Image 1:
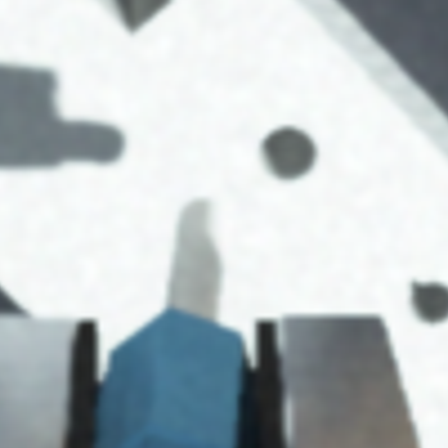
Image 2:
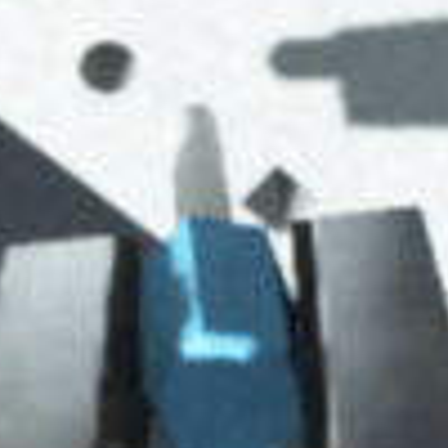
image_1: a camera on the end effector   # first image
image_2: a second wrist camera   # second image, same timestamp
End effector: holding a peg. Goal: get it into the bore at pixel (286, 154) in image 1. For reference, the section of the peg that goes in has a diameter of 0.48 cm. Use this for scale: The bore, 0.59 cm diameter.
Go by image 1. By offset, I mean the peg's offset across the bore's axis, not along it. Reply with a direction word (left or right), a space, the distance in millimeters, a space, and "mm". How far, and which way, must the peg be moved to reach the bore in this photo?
right 8 mm

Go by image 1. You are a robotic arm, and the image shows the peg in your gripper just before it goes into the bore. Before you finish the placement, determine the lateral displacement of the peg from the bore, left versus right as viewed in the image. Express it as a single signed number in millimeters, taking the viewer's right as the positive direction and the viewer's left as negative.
-8 mm

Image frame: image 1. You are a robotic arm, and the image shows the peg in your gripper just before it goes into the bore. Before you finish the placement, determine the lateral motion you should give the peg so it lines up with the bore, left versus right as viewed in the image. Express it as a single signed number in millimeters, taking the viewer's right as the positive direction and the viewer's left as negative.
+8 mm

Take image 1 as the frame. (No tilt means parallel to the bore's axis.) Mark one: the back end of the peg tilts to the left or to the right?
left
